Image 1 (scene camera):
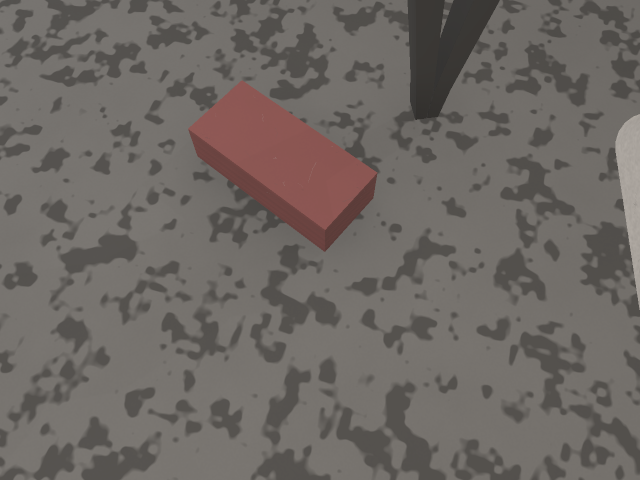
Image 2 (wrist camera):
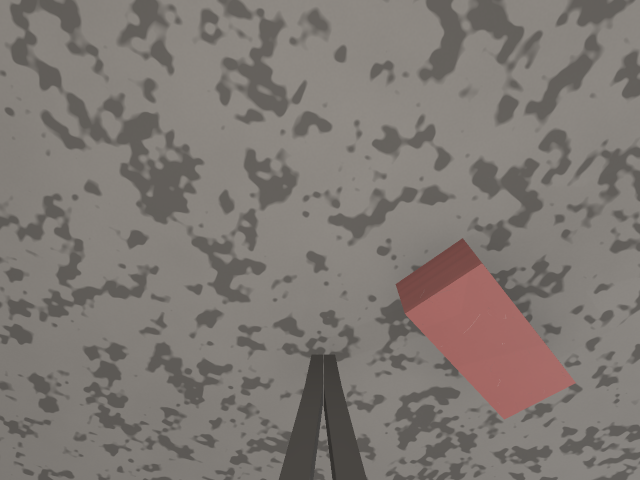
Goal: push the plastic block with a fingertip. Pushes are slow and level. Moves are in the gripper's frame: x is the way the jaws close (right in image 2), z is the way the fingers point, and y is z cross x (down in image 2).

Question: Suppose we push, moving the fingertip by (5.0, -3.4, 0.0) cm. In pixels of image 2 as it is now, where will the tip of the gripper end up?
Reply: (459, 295)

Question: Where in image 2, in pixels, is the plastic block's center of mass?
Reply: (484, 332)

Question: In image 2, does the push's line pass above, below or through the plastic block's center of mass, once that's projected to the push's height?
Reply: Above it

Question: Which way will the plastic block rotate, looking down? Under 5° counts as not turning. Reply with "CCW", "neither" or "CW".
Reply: CW
